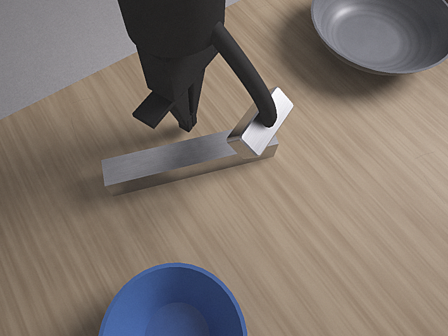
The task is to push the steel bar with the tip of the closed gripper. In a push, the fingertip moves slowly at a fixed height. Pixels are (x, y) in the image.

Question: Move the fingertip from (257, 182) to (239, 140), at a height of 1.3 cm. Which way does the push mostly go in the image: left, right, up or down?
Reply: up

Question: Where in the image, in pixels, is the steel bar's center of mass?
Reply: (191, 158)

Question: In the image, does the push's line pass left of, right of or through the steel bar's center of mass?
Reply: Right of it

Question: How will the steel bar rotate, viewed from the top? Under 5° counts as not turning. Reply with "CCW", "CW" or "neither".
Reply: CCW
